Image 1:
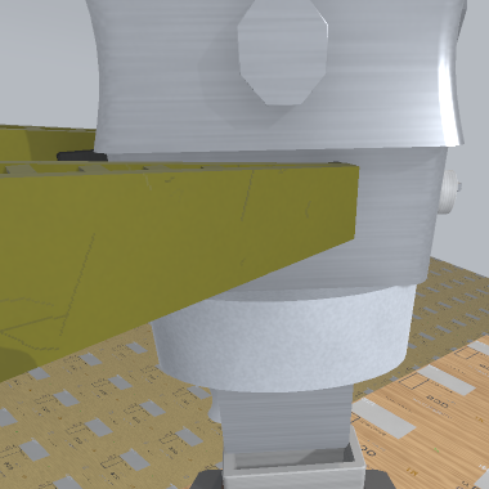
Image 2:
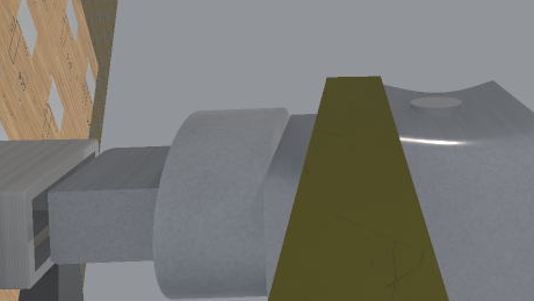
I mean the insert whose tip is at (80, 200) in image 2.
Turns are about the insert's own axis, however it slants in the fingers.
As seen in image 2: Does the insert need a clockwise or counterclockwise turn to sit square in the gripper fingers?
Counterclockwise

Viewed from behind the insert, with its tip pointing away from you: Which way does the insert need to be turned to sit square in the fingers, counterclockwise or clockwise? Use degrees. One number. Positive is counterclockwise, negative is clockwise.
26
